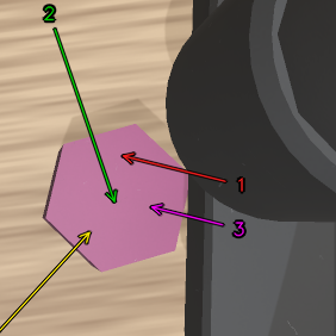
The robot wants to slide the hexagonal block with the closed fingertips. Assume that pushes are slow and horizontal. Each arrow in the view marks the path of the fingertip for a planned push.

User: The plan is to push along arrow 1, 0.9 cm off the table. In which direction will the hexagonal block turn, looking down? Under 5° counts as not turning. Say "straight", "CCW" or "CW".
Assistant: CCW

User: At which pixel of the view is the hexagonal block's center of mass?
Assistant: (112, 198)

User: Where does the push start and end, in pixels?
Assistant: From (225, 181) to (123, 156)
